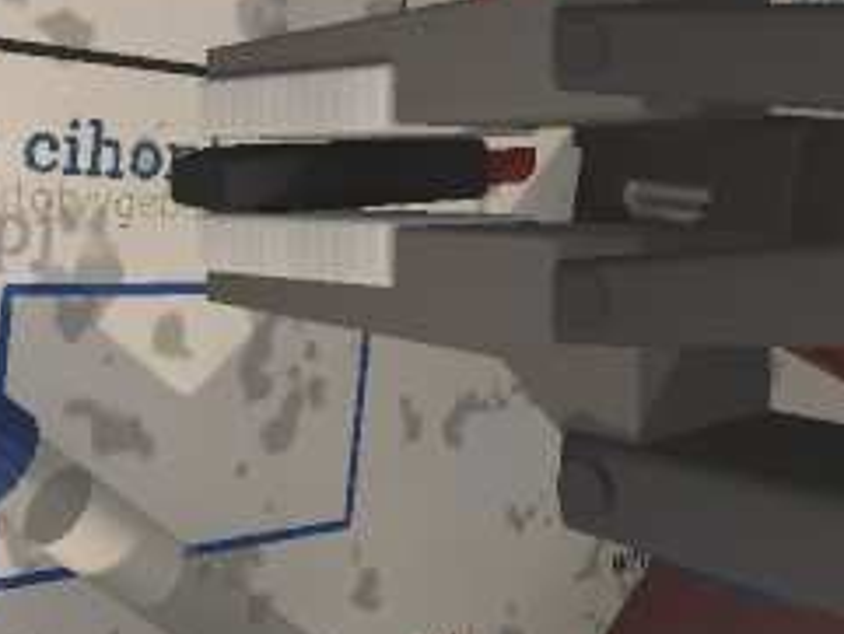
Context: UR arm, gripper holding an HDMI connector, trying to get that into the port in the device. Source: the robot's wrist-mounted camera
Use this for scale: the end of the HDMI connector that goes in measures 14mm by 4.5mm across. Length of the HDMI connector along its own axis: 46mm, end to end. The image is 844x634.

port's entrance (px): [665, 201]
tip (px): [496, 165]
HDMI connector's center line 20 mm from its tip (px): [379, 171]
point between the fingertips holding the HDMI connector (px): [277, 175]
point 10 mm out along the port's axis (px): [626, 194]
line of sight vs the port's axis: 33°
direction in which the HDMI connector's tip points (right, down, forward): [0.80, -0.04, 0.60]
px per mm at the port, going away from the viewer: 5.8
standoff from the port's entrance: 40.9 mm
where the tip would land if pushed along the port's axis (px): [671, 199]

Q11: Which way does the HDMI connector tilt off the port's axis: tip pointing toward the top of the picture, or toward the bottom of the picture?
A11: up

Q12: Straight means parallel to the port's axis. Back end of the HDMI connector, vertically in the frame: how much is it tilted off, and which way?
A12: 10°, down

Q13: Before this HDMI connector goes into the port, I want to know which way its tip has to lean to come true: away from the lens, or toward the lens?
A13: Away from the lens

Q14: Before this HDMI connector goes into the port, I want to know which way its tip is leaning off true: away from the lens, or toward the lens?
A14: Toward the lens

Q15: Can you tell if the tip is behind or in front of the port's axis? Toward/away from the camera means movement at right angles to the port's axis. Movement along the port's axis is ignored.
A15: in front

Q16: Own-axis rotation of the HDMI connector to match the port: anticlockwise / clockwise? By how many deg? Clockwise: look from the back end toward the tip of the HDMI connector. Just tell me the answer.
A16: clockwise, 5°
